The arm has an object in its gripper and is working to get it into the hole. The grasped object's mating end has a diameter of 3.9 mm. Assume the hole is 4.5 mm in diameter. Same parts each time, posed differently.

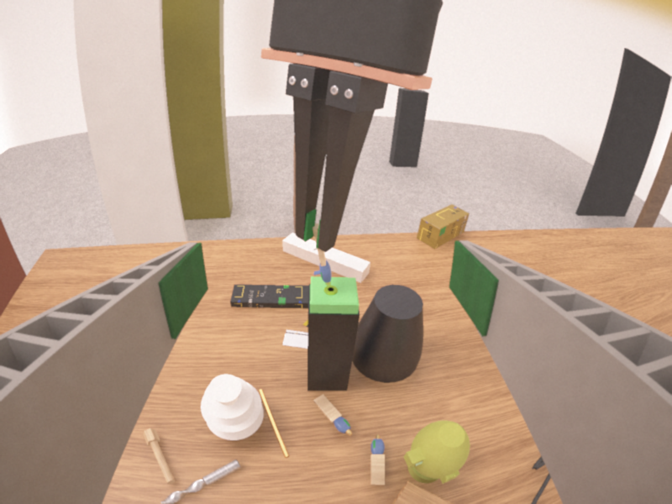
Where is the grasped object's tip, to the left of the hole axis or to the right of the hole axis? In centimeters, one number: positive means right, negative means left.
-0.16
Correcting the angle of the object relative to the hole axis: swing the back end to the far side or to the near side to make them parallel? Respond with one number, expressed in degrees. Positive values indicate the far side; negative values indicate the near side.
-11
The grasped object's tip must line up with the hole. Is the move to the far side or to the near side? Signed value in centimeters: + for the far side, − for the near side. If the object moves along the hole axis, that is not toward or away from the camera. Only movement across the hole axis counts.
0.11

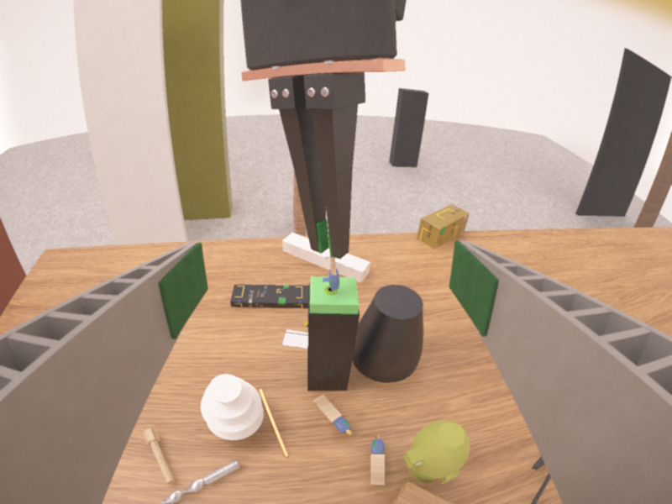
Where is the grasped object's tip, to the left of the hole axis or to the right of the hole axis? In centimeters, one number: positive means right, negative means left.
0.31
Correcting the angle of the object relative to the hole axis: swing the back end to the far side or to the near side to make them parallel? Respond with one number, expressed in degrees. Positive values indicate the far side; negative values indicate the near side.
-5
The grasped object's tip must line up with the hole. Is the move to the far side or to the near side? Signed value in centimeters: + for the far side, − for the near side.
0.32

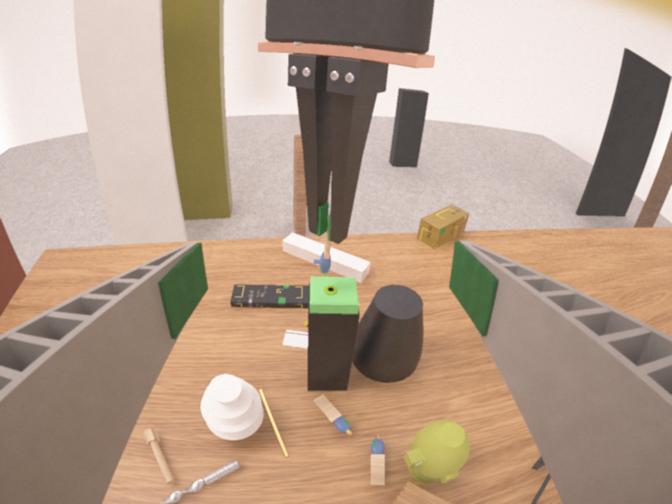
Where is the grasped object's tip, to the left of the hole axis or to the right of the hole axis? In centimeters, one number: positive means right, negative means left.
-0.56
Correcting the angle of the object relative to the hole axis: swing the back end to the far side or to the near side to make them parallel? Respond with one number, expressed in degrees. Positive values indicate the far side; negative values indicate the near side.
-2
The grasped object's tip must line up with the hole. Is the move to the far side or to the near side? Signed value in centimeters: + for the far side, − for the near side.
-0.31

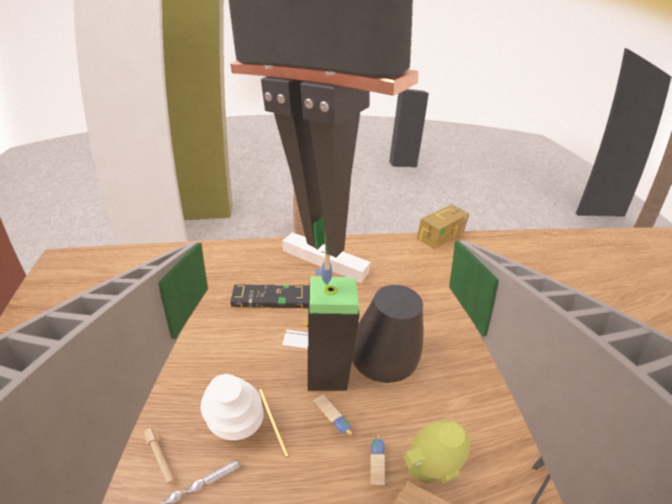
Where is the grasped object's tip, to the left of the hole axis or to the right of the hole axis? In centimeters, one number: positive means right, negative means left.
-0.34
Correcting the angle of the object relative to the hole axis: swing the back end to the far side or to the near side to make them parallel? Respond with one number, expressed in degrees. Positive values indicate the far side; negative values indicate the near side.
2
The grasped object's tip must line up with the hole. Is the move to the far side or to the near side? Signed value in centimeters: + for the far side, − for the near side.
-0.17

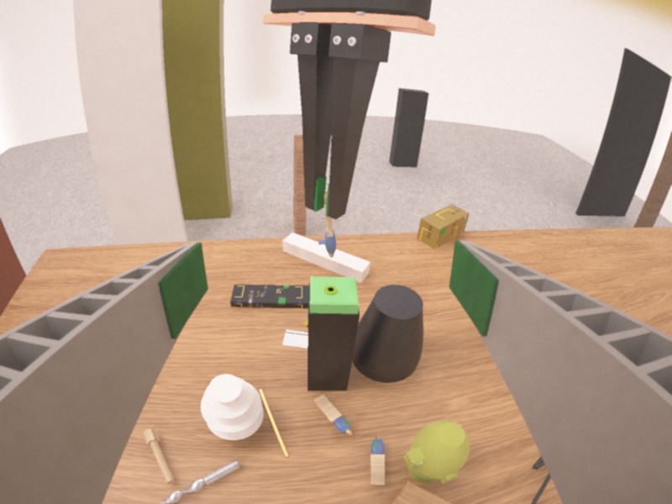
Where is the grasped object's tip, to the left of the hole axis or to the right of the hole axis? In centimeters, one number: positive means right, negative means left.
-0.10
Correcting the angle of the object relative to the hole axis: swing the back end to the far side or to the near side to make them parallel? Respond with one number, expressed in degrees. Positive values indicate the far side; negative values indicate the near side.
-4
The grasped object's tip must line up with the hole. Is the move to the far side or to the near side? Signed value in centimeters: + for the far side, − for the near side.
-0.30

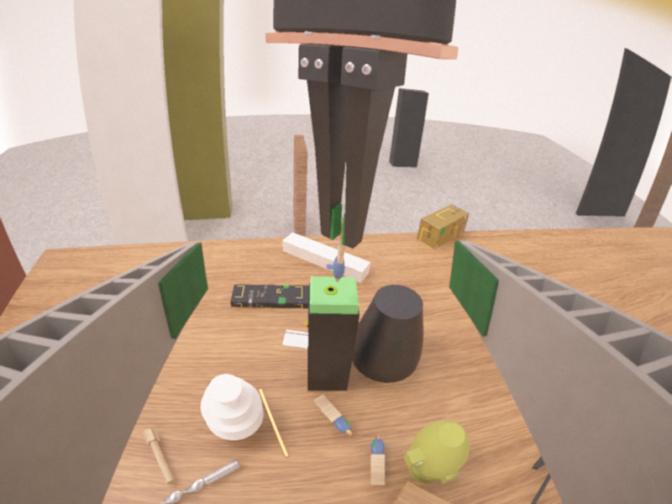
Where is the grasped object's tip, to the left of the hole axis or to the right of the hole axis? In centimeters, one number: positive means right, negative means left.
0.36
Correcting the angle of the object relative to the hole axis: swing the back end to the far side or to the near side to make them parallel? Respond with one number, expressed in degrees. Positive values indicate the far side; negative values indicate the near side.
-2
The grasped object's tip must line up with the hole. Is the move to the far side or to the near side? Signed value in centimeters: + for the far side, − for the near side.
0.86

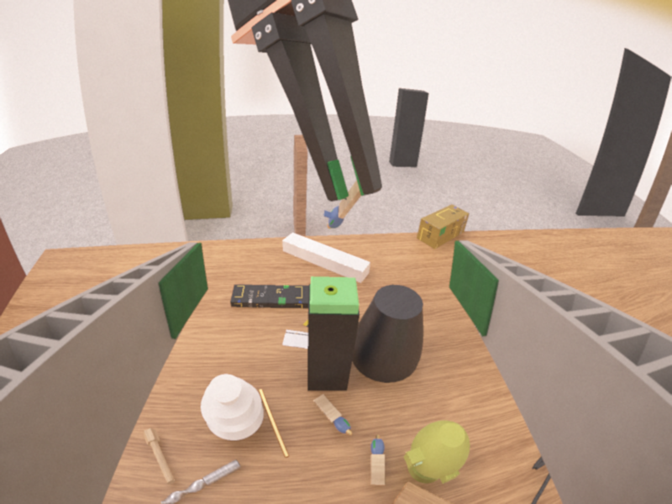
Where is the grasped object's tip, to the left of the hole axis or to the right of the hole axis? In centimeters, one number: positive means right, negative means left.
-0.38
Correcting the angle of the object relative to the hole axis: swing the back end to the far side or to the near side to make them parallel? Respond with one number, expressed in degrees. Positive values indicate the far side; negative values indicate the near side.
23
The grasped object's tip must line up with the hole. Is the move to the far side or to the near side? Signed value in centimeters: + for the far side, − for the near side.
0.08
